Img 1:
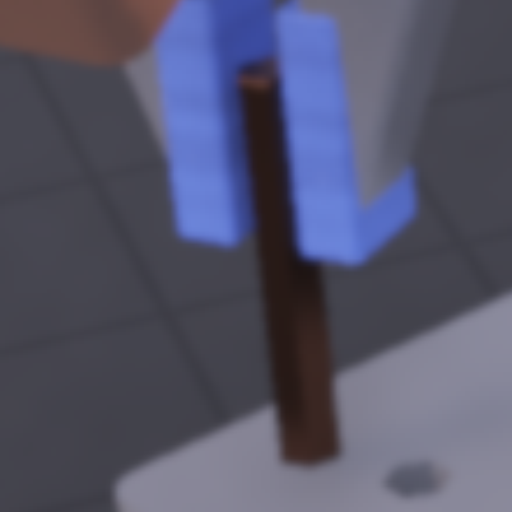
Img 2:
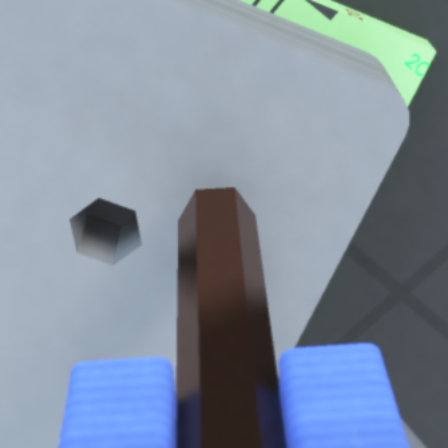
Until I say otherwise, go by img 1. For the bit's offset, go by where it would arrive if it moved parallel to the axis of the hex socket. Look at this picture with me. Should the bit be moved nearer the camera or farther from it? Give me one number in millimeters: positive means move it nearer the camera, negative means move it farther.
+4 mm
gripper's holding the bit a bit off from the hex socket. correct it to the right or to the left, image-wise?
to the right
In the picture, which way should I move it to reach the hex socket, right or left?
right
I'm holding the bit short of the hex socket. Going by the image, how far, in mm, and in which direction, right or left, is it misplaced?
12 mm, left
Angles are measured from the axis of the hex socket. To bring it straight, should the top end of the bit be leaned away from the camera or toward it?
Lean it 4.2 degrees toward the camera.
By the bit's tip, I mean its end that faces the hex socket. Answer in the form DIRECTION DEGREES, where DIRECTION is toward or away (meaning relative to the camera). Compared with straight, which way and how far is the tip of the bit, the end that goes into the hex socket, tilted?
toward 4.2
